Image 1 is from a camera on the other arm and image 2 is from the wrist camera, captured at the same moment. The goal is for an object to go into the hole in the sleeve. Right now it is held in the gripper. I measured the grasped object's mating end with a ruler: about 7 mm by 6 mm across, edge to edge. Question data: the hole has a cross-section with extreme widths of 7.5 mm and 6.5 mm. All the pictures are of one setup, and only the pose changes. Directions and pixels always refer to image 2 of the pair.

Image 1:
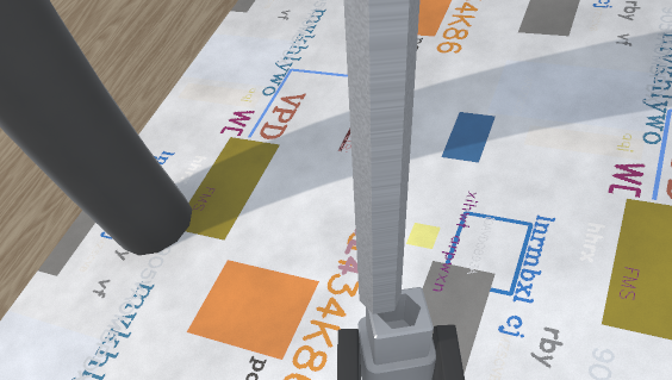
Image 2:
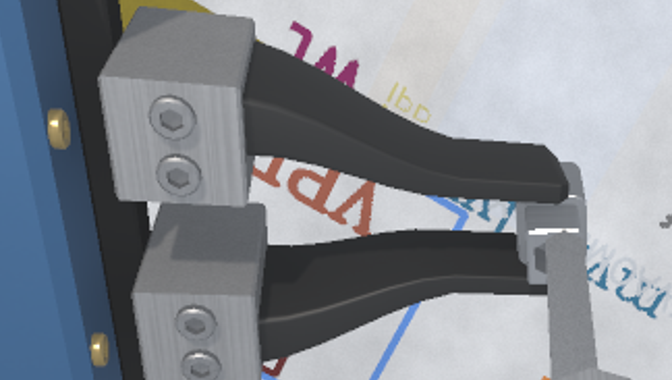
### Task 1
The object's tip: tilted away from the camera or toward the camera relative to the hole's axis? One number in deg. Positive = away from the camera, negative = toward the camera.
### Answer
1
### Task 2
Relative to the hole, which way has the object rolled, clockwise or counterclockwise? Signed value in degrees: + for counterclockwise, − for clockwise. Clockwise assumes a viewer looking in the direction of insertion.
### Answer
0
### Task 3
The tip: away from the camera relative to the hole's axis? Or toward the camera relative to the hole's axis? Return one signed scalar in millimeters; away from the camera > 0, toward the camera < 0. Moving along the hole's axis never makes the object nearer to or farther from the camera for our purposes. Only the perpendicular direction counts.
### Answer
-2.8
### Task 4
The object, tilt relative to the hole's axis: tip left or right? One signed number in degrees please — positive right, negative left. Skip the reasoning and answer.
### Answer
1
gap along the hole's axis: 2.2 mm

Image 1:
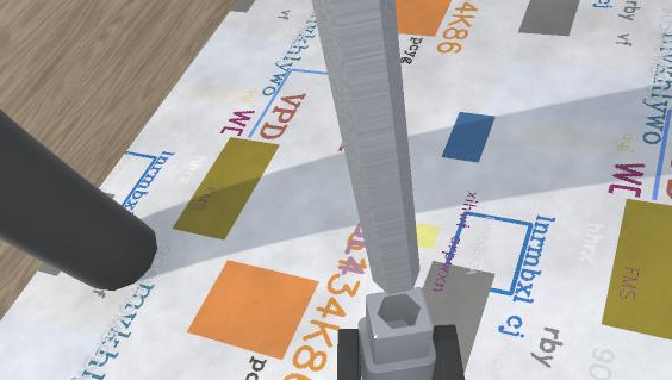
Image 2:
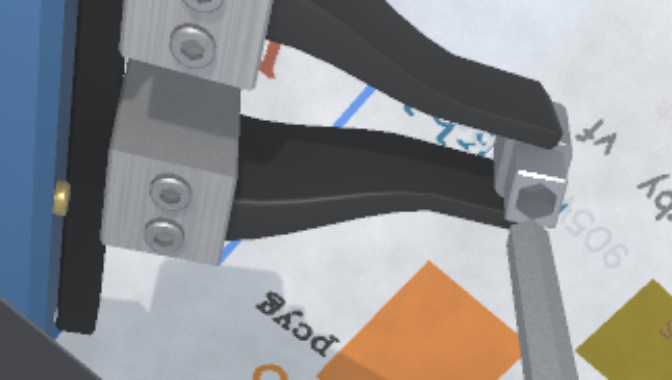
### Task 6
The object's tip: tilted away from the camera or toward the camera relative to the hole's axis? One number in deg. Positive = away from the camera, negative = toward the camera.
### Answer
7
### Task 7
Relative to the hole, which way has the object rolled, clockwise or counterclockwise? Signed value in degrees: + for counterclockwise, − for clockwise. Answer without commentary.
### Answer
0
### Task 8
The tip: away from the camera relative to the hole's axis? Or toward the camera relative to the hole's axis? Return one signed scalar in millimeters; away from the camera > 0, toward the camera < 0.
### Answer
-2.1
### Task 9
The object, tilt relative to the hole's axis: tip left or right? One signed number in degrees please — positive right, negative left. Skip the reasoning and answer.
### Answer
-3
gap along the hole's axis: 13.1 mm
